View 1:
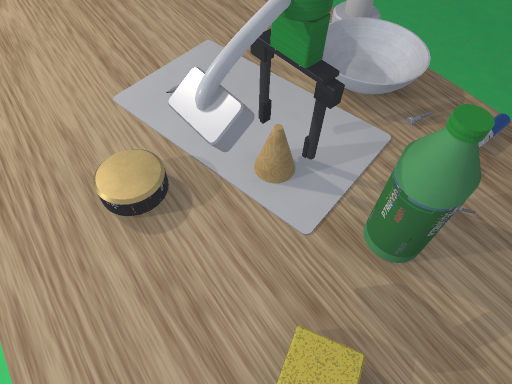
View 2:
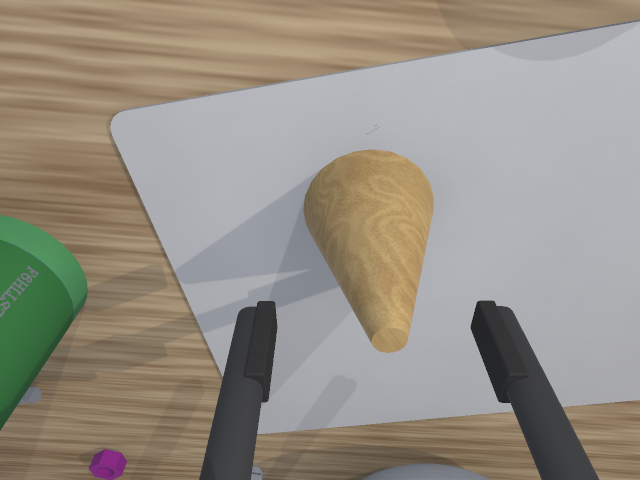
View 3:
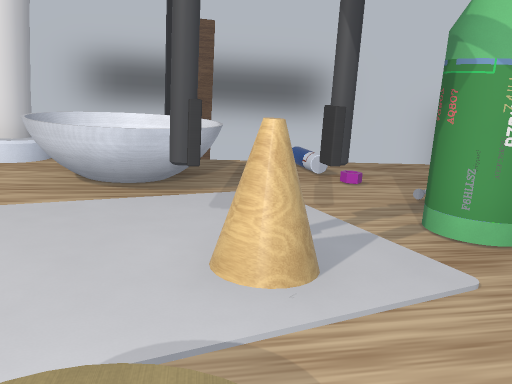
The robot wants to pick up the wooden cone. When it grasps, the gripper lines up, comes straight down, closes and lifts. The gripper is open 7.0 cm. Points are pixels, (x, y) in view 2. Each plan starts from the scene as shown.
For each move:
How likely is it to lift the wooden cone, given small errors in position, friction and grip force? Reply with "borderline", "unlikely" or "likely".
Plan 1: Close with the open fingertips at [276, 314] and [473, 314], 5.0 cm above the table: borderline
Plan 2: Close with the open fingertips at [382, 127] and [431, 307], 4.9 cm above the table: unlikely
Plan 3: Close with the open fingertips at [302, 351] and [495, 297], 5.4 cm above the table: unlikely
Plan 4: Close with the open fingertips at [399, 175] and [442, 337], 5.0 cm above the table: unlikely
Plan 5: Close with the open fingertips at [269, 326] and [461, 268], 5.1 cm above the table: likely
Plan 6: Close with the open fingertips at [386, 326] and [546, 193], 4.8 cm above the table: unlikely
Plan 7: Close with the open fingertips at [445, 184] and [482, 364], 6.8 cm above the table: unlikely
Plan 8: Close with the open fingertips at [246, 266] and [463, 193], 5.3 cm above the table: unlikely
